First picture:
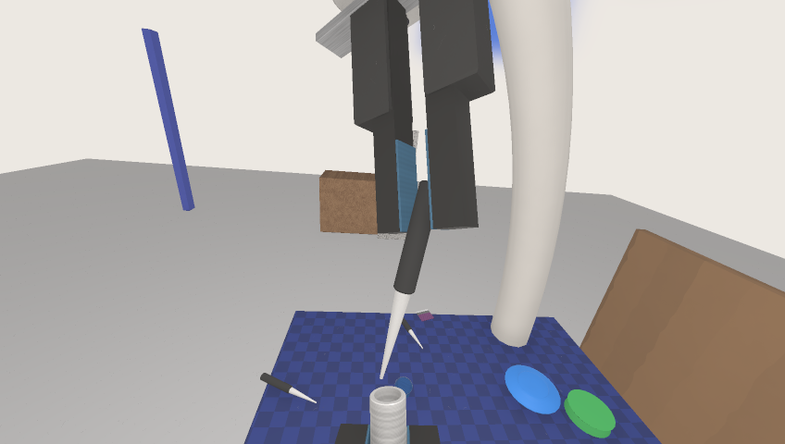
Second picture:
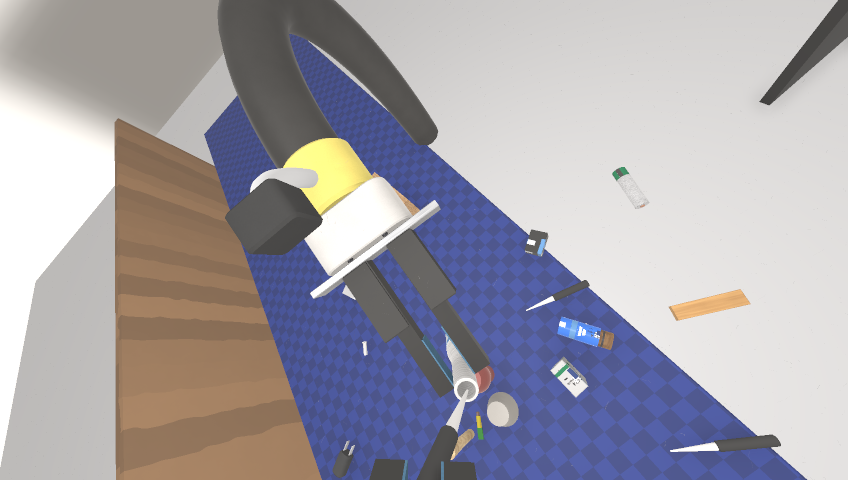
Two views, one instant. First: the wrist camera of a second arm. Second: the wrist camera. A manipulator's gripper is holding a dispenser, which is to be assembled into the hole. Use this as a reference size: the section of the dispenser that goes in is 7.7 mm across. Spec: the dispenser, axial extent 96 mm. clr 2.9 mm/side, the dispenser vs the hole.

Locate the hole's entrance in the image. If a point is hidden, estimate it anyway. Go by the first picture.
x=387, y=394

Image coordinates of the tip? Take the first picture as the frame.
x=381, y=378

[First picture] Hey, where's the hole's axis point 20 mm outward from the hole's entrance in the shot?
x=386, y=351

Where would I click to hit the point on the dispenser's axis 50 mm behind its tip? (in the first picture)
x=406, y=278

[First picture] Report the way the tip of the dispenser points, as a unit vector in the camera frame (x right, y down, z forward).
[-0.24, 0.97, 0.06]

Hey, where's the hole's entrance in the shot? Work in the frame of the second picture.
x=466, y=390

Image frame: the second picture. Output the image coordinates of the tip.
x=467, y=390

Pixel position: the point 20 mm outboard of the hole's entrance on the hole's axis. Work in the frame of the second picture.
x=469, y=406

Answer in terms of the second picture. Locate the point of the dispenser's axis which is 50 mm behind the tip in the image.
x=446, y=441

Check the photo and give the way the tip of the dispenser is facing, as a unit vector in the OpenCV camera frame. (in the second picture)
[0.36, -0.05, 0.93]

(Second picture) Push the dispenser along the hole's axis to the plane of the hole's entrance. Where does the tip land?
x=466, y=383

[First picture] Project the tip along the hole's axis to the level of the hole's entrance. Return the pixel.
x=381, y=399

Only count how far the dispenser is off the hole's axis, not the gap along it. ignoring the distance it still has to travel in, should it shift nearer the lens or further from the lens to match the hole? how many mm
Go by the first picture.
further from the lens, 4 mm

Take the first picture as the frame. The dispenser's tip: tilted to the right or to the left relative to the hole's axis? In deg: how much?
Left, 15°

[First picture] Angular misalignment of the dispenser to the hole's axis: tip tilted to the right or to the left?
Left

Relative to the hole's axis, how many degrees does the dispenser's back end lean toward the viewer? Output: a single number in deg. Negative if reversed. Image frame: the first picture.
11

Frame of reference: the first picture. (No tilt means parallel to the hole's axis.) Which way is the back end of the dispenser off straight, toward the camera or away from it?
Toward the camera, by 11°.
